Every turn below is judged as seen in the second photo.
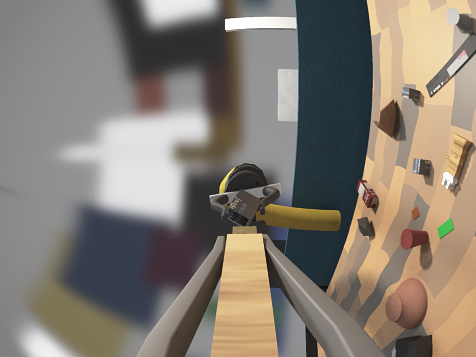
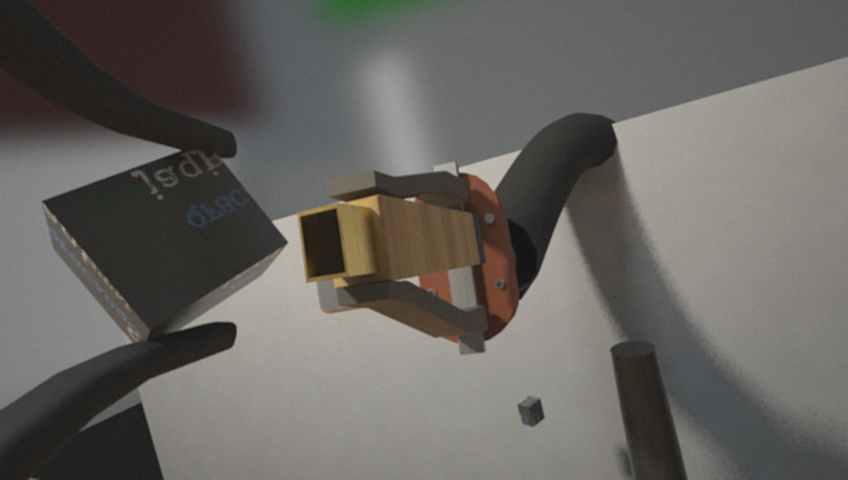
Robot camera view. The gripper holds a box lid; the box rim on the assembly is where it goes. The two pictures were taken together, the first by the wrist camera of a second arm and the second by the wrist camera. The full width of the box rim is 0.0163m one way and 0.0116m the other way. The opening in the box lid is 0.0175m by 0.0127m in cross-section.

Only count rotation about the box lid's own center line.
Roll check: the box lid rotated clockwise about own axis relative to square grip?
No
